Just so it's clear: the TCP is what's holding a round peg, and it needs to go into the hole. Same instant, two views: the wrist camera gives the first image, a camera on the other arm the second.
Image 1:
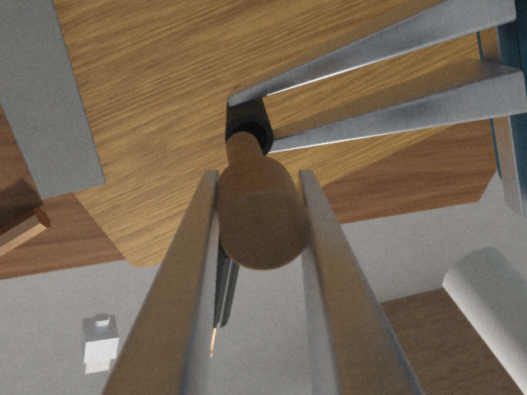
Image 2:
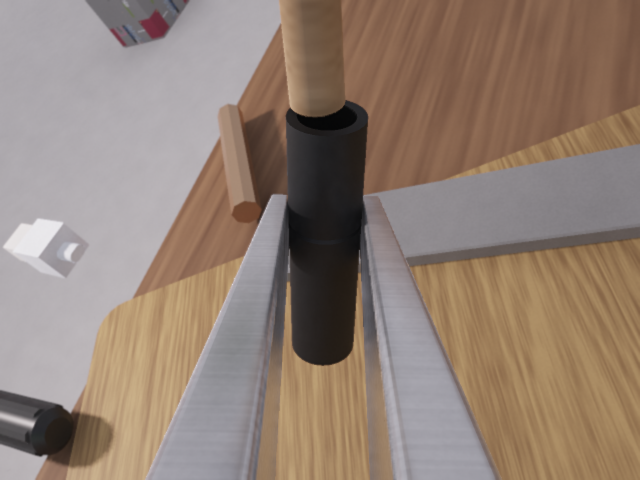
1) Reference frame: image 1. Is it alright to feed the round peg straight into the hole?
No. Swing the round peg's tail end 4° to the left and 3° toward the top of the picture, pivoting on its leading end. Move the round peg 1.9 mm to the right and 2.2 mm toward the top of the picture. Then push it straight in.
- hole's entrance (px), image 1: [249, 138]
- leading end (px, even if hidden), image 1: [242, 147]
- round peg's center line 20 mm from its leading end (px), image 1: [250, 174]
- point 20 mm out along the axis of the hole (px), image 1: [252, 160]
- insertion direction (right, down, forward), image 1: [-0.06, -0.35, 0.93]
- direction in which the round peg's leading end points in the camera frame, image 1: [-0.13, -0.40, 0.91]
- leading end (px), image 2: [317, 104]
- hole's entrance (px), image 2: [327, 115]
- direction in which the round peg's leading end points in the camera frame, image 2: [0.06, 0.75, 0.66]
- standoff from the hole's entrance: 0.7 mm
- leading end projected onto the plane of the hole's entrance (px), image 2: [317, 108]
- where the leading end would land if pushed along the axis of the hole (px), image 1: [242, 146]

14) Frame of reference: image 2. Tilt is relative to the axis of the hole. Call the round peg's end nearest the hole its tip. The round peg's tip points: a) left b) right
b

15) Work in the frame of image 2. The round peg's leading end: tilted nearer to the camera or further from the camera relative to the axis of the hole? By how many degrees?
further, 3°

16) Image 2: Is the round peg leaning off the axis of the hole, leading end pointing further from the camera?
yes
